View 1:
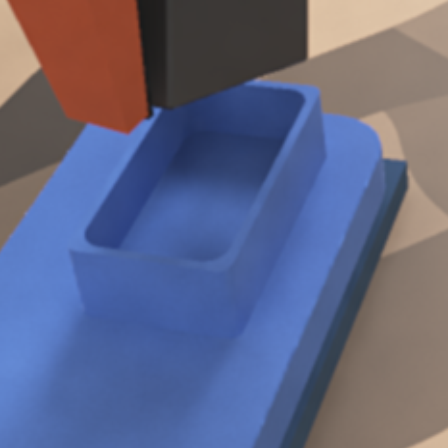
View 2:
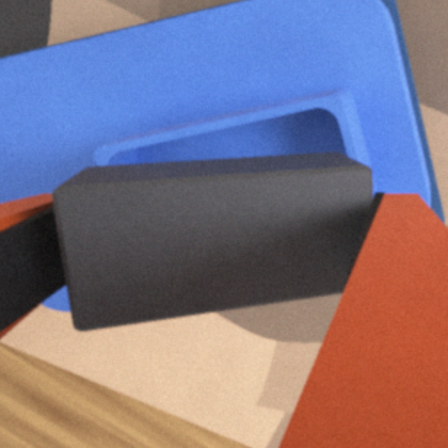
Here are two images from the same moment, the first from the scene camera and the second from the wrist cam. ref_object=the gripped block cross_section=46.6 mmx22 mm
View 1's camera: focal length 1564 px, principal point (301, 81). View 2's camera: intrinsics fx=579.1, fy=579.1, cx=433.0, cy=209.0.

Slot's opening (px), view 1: (200, 163)
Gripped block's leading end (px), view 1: (196, 77)
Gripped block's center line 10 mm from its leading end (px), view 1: (196, 24)
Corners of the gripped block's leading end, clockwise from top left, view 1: (77, 94), (218, 49), (305, 61), (170, 110)
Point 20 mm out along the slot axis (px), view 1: (185, 78)
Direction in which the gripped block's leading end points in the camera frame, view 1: [-0.01, 0.97, 0.23]
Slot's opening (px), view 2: (236, 191)
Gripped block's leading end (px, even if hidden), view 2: (226, 214)
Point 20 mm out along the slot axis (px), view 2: (202, 220)
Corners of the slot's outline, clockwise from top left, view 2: (101, 155), (333, 103), (366, 225), (148, 270)
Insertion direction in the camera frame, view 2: [0.00, -0.31, 0.95]
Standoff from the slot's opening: 17.6 mm
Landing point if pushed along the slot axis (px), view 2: (253, 189)
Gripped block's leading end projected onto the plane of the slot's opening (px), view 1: (209, 151)
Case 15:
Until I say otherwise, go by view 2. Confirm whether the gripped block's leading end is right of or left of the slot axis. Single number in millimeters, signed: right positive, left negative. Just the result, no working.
3.8
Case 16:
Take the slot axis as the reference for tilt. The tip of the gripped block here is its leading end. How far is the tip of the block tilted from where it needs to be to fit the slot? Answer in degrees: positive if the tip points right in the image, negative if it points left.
-21°
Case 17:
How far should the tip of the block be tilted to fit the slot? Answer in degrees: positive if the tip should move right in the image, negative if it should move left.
+21°
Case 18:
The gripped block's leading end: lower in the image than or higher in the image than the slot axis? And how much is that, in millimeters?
Higher, 0.4 mm
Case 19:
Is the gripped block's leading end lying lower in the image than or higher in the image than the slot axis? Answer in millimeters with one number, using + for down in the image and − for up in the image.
-0.4
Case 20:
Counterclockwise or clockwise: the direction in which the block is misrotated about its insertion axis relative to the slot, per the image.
clockwise
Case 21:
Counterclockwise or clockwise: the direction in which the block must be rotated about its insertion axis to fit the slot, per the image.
counterclockwise
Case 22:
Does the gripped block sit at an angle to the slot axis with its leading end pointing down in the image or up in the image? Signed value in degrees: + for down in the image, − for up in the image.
6
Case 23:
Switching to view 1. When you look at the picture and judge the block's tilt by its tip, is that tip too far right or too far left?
The tip is too far left.
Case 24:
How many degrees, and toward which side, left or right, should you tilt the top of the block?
9 degrees, left
